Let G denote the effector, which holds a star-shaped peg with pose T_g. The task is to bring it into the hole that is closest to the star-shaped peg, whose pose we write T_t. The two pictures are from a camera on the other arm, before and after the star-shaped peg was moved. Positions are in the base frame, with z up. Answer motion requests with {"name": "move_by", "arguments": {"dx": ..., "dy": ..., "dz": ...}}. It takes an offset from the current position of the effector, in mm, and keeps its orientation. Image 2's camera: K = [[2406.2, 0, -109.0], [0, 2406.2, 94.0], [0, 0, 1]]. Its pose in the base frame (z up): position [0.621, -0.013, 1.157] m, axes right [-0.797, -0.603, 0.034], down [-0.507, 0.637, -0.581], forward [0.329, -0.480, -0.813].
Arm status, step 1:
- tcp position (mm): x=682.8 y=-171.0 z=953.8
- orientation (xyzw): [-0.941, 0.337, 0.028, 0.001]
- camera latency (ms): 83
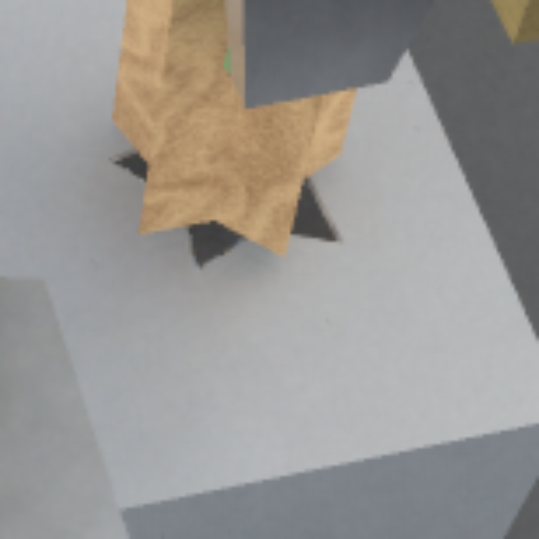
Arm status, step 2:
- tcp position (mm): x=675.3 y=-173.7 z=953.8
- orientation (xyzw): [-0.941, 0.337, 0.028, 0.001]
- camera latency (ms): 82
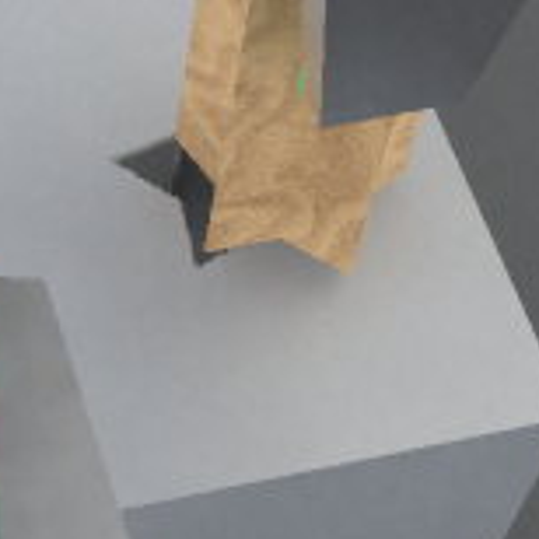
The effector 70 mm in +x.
{"name": "move_by", "arguments": {"dx": 70.0, "dy": 0.0, "dz": 0.0}}

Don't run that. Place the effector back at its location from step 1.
{"name": "move_by", "arguments": {"dx": 7.5, "dy": 2.7, "dz": 0.0}}

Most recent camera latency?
82 ms

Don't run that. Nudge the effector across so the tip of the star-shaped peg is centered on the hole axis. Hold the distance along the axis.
{"name": "move_by", "arguments": {"dx": 5.9, "dy": 1.4, "dz": 0.0}}
